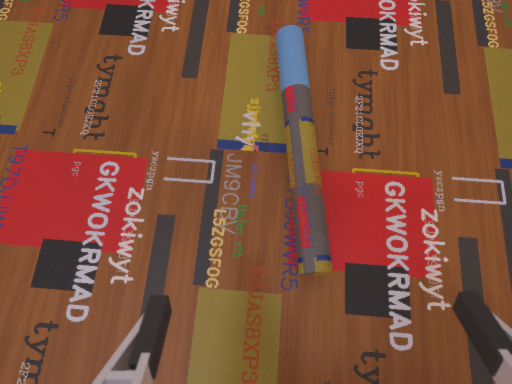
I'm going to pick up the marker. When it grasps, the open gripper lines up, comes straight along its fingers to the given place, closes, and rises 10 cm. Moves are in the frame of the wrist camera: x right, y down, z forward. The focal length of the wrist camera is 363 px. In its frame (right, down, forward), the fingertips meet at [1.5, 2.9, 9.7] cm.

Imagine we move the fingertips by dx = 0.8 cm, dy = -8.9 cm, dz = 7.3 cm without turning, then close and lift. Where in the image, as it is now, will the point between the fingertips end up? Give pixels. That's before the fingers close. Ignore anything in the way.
[305, 64]

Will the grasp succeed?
No.
